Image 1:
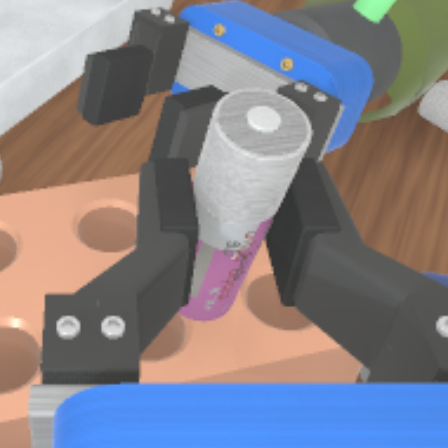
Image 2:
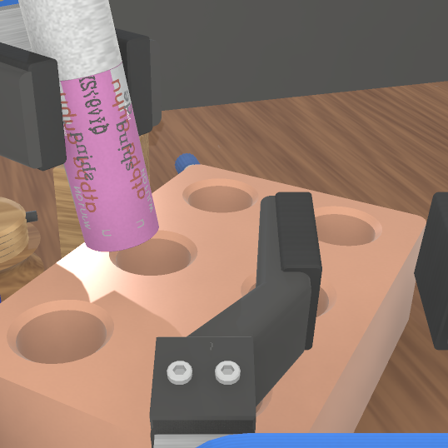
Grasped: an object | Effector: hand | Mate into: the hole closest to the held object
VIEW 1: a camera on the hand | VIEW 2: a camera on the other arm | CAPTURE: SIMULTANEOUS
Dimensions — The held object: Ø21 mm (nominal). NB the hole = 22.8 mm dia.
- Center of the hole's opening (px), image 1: (148, 324)
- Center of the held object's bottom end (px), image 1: (198, 289)
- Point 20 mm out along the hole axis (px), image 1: (151, 279)
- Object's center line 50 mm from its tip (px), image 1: (239, 181)
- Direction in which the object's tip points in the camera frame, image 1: [-0.07, 0.62, 0.78]
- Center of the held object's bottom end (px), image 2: (122, 234)
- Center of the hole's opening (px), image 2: (153, 251)
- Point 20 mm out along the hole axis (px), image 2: (151, 192)
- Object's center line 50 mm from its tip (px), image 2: (78, 57)
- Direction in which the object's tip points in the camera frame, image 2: [0.16, 0.89, 0.42]
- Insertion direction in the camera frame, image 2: [-0.02, 0.88, 0.48]
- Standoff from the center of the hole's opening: 12.8 mm
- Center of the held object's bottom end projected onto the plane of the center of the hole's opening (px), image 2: (124, 273)
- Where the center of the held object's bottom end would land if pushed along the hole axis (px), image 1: (194, 317)

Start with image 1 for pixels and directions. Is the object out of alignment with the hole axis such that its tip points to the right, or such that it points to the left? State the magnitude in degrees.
Left, 6°

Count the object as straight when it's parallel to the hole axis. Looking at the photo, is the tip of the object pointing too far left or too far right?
It's pointing too far left.

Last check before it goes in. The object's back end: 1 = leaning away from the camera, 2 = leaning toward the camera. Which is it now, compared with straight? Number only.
2

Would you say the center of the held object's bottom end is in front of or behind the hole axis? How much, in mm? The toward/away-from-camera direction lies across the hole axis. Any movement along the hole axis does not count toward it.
Behind, 5.1 mm

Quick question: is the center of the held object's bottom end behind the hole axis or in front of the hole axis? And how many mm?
Behind, 5.1 mm
